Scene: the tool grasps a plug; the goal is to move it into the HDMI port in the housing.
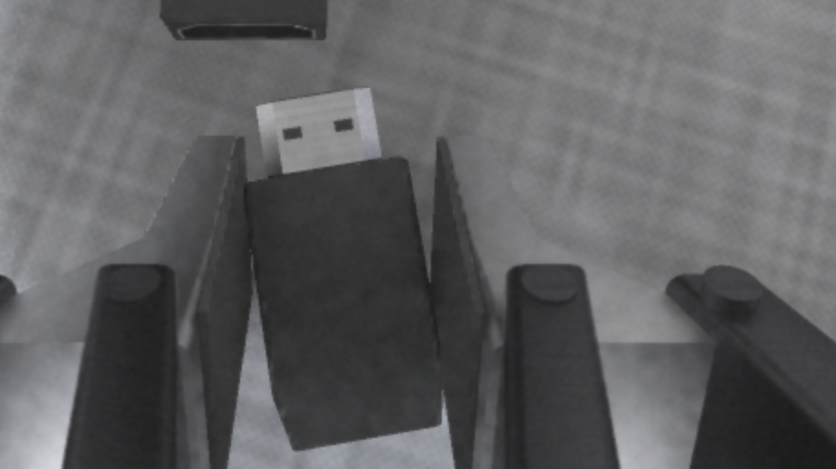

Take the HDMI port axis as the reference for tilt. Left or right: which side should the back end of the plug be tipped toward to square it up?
Left

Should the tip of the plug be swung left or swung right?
It should be swung right.

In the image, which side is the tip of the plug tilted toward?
Left

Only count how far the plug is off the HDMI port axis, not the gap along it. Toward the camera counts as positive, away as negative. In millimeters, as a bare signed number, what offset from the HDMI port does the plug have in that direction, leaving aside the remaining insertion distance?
-10

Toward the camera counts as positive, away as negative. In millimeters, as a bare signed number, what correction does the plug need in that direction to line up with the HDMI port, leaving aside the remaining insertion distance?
10

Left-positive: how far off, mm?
-8 mm

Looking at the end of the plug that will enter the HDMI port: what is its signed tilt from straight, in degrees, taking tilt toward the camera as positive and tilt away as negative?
6.1°

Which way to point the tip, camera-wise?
Away from the camera.

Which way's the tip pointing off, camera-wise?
Toward the camera.
